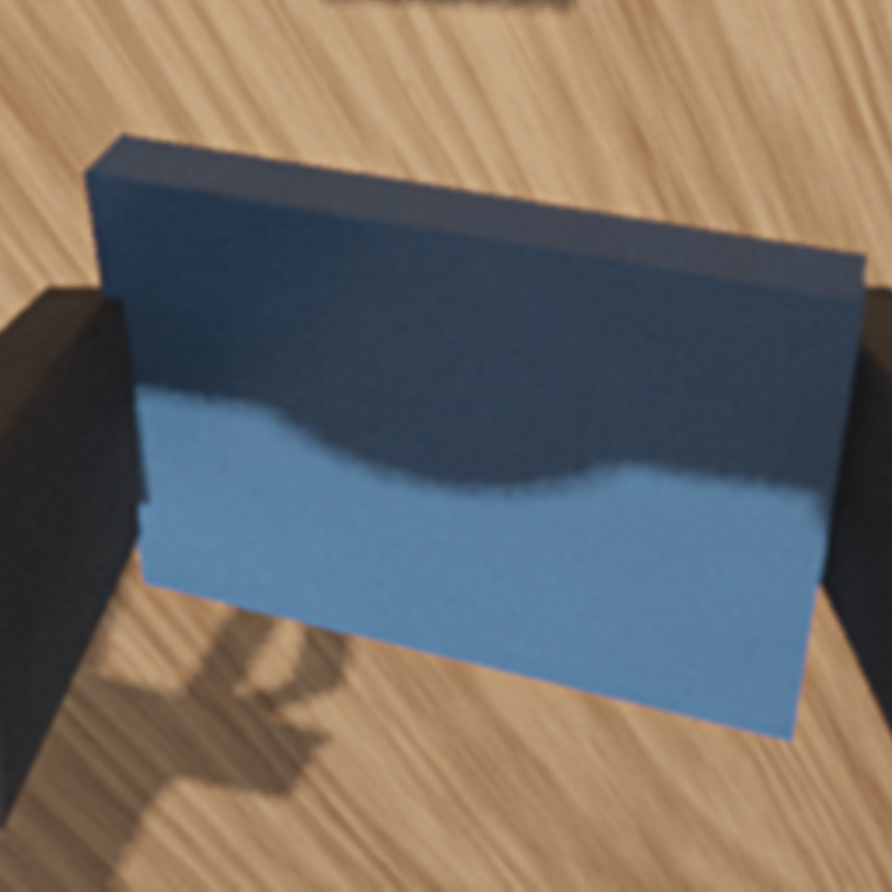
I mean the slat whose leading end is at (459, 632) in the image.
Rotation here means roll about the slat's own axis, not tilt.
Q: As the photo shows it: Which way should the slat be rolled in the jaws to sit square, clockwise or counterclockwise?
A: Counterclockwise
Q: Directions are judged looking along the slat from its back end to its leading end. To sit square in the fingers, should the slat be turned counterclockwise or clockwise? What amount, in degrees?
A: Counterclockwise, 16.2 degrees
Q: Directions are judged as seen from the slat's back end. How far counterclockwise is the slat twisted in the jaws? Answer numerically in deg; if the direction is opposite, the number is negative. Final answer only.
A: -16.2
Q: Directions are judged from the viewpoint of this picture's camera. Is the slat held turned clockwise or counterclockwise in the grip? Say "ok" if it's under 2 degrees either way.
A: Clockwise
